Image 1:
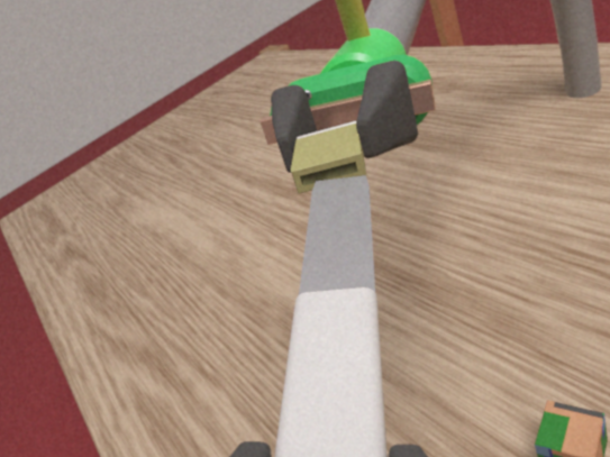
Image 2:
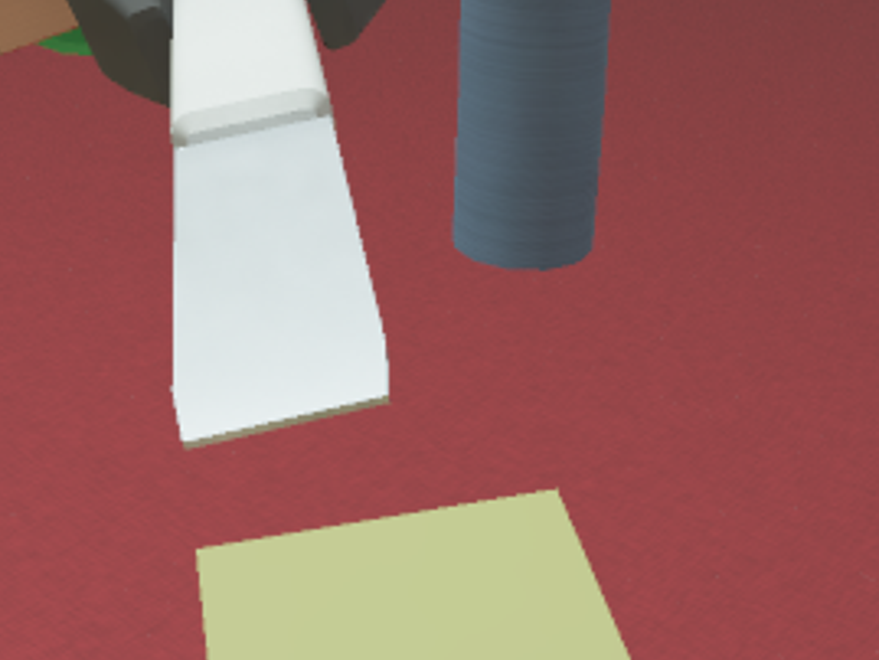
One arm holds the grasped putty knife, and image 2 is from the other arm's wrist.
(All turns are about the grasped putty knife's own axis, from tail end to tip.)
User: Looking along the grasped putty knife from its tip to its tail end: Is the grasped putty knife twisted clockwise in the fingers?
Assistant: Yes
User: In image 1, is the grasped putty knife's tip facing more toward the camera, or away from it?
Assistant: Away
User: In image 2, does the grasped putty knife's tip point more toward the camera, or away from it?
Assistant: Toward
